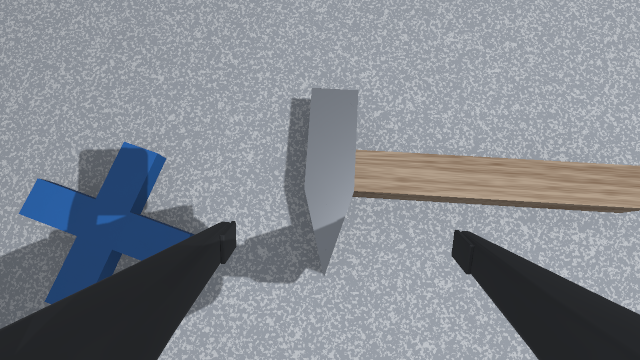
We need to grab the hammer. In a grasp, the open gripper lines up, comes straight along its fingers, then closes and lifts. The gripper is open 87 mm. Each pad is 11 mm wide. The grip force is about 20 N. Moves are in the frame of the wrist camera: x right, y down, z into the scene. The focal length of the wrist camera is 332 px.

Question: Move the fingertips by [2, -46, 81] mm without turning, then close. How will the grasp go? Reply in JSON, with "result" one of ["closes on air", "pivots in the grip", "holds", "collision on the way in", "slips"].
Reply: {"result": "holds"}
